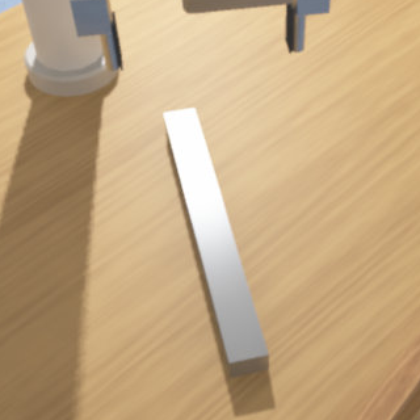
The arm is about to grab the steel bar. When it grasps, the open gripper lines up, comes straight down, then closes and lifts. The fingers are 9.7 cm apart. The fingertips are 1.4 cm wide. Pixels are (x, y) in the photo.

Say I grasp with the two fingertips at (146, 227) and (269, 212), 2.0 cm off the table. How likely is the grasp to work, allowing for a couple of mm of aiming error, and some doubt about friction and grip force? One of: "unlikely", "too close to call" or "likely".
too close to call
